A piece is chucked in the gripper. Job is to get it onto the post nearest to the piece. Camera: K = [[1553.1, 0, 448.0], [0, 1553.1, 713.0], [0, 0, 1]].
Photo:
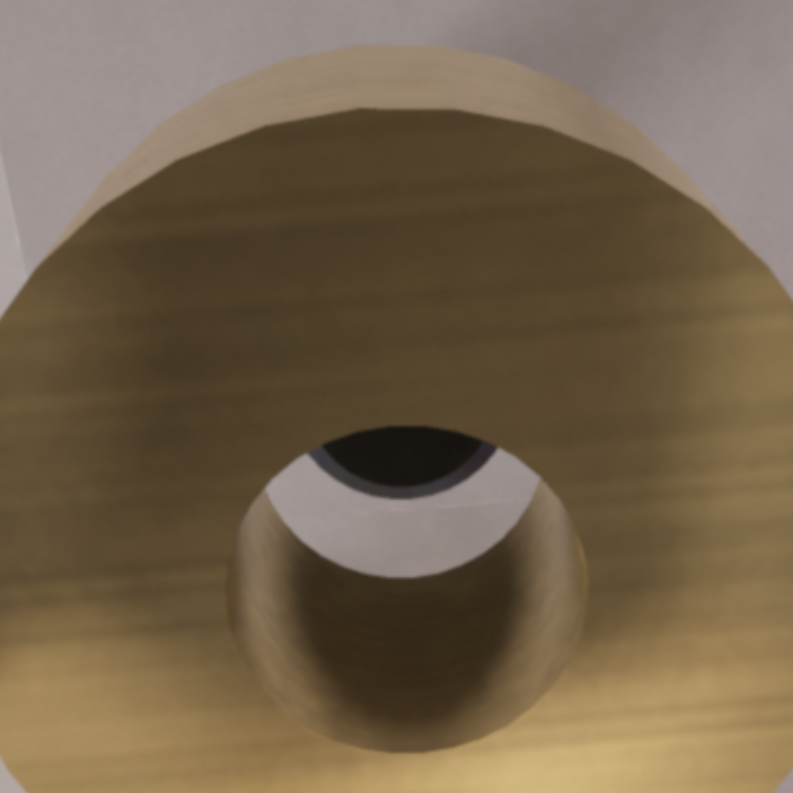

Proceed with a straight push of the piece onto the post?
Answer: Not yet. Shift the piece 1 mm toward the viewer. Then slide it straight on.
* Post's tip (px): [400, 398]
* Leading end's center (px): [401, 445]
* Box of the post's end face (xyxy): [305, 303, 495, 487]
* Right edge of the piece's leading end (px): [769, 439]
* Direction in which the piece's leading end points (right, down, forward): [-0.04, -0.50, 0.87]
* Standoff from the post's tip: 5 mm
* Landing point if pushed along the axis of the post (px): [400, 414]
